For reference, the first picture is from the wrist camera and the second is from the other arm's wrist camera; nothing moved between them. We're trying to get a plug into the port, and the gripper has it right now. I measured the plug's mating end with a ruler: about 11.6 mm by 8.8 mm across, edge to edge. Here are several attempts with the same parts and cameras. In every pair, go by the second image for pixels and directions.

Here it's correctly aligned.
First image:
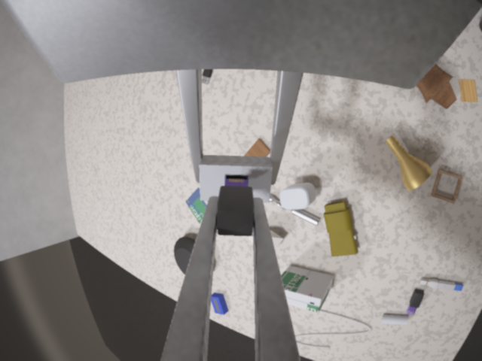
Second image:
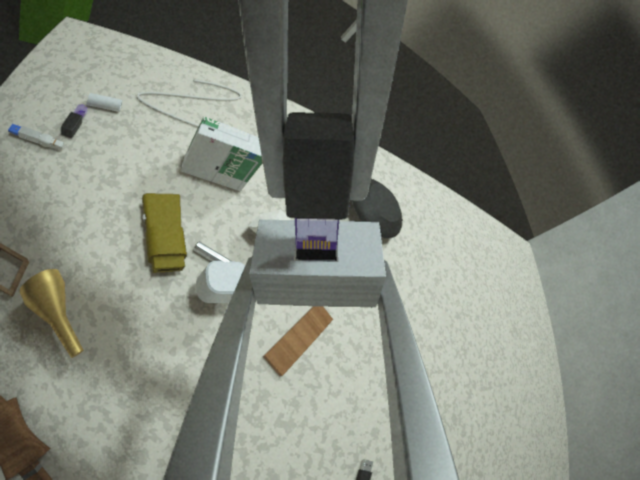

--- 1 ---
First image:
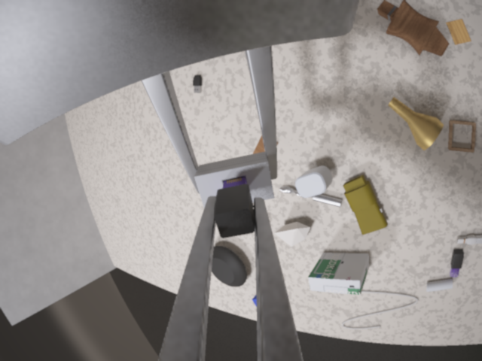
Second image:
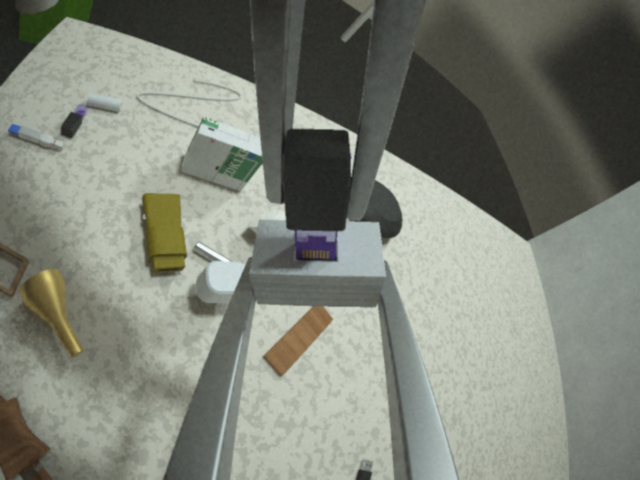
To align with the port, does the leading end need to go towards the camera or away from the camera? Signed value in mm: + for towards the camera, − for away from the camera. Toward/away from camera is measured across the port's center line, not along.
+0.1

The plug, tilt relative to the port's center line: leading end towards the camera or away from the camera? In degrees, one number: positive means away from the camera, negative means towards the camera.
0

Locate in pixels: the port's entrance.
(316, 250)
